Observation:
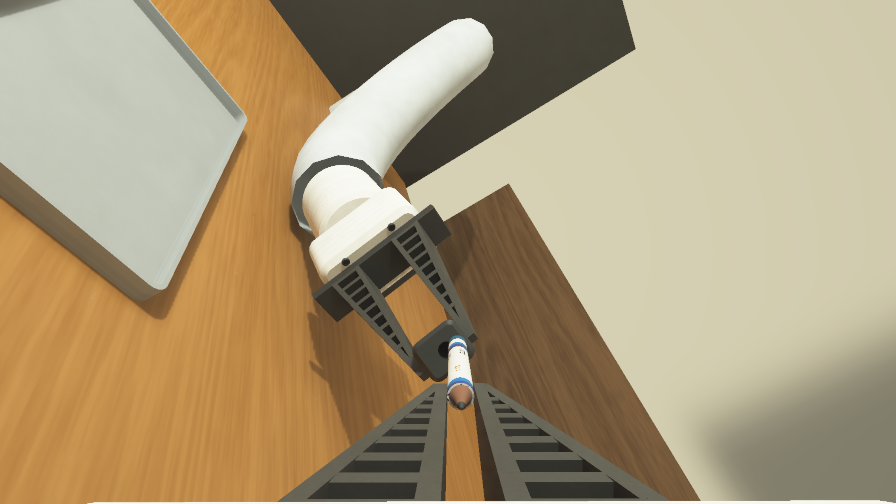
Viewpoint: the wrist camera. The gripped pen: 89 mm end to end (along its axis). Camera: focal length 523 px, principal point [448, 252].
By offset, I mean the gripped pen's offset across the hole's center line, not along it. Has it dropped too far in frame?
No
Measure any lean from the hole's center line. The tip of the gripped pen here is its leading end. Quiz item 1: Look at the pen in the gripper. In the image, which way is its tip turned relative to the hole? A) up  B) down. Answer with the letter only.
A
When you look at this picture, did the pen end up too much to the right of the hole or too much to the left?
right
